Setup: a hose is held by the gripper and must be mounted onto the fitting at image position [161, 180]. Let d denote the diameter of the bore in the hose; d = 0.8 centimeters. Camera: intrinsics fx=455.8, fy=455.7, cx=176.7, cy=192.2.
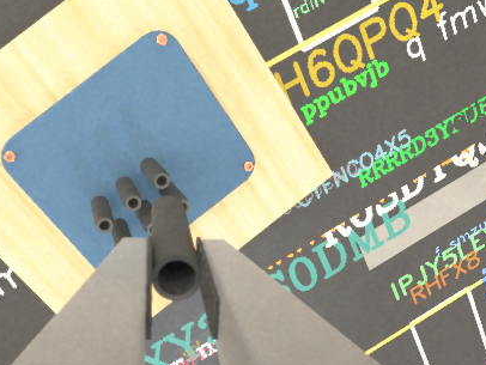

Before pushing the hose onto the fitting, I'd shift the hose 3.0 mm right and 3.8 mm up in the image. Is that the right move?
No. Swing the hose's back end 9° right, pivoting on its leading end. Then make that move, and push it straight on.

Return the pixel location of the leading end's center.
[168, 211]

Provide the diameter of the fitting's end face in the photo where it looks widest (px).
16 px

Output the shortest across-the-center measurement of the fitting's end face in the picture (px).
15 px

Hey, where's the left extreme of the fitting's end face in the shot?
[153, 181]

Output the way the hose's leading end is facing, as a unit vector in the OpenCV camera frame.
[-0.06, -0.24, 0.97]

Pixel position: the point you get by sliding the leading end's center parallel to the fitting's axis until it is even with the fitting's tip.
[153, 191]

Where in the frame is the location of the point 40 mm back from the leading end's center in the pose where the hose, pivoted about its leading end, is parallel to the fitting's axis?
[203, 260]

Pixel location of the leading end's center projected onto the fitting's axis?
[177, 199]
